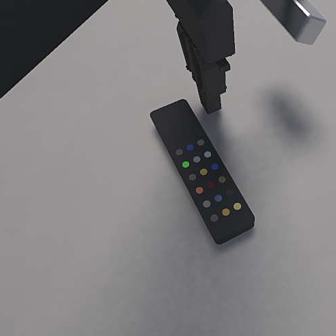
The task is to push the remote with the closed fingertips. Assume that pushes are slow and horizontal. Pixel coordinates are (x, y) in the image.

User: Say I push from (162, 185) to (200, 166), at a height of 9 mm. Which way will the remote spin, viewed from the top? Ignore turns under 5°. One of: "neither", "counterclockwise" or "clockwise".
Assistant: neither
